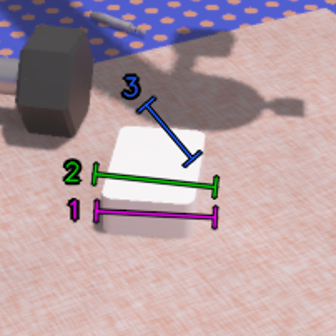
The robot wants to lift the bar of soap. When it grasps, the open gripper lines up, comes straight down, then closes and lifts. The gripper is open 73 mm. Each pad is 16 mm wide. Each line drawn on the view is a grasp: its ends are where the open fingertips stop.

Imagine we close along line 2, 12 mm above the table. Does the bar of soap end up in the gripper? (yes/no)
yes
